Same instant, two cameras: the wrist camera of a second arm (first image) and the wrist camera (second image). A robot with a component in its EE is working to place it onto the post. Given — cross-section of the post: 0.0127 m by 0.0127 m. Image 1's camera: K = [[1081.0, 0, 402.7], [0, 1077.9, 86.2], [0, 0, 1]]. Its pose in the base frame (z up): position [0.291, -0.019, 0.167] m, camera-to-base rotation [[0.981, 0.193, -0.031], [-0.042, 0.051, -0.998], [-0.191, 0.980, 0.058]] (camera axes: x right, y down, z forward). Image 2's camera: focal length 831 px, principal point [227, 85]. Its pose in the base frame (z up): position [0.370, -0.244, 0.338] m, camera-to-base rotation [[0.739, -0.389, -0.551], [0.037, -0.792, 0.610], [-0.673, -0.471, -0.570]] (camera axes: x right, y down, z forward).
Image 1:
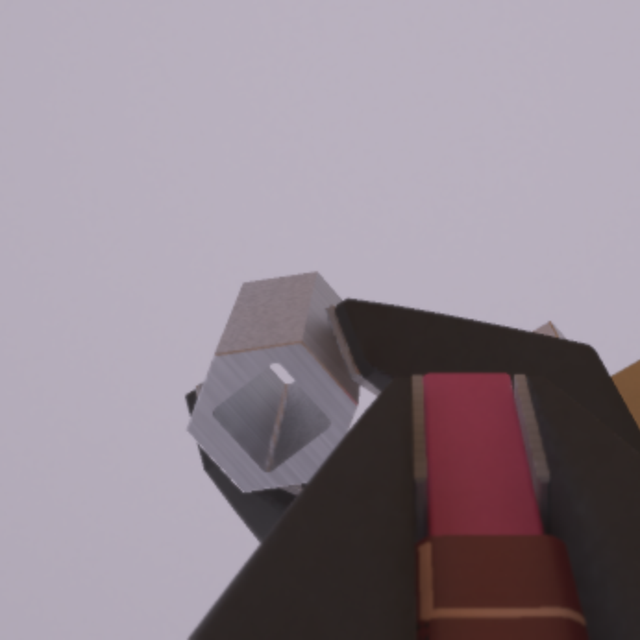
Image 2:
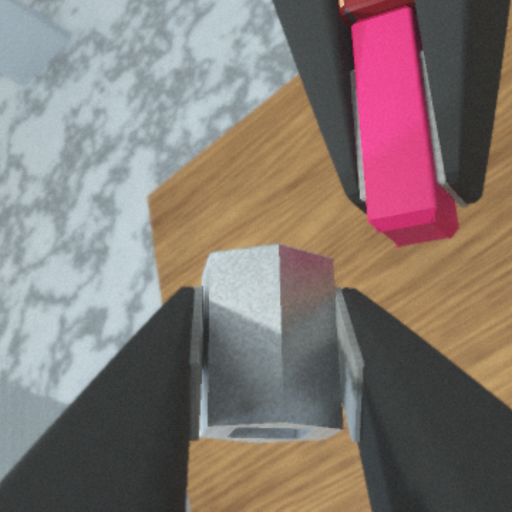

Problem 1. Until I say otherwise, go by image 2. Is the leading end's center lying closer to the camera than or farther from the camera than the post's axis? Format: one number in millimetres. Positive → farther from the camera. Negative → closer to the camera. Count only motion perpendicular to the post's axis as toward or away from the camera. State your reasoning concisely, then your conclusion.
Image 2: leading end at [265, 265], post at [415, 235]
Image 1: leading end at [271, 418], post at [465, 408]
Let g be the gap along the axis, d the offset away from image 2's camera, and s the offset to the right in image 2
s ≈ -27.1 mm
In image 2 it looks 3.6 mm out along the axis: 0.94 g + 0.33 d + 0.03 s = 3.6
In image 1 it looks 1.6 mm out along the axis: 0.46 g + 0.85 d + 0.26 s = 1.6
Solving: g = 1.4 mm, d = 9.4 mm
Answer: 9.4

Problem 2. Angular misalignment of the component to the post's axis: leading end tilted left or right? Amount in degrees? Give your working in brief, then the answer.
Leading end at [265, 265]
20 mm back along its center line: [268, 376]
If it were straight, that would be at [268, 376]
The difference has a component of 0.0 px left
At about 5.67 px/mm, that's 0.0 / 5.67 = 0.0 mm
Its tail end leans asin(0.0 / 20) = 0° that way
Answer: 0 degrees

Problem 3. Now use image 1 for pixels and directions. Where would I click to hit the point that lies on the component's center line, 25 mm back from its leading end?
[289, 347]

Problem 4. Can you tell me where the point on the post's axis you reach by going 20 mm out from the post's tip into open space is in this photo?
[458, 350]

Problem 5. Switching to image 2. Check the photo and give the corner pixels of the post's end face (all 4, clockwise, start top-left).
[375, 231], [434, 220], [454, 238], [397, 248]

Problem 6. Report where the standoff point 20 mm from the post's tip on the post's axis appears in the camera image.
[428, 352]

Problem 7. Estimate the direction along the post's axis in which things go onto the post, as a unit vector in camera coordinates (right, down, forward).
[0.00, -0.87, 0.50]

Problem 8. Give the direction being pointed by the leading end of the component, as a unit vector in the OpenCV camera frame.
[0.00, -0.87, 0.50]

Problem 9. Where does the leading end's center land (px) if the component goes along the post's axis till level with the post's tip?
[265, 258]

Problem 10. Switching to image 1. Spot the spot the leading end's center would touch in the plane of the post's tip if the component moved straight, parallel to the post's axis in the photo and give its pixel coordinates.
[270, 423]
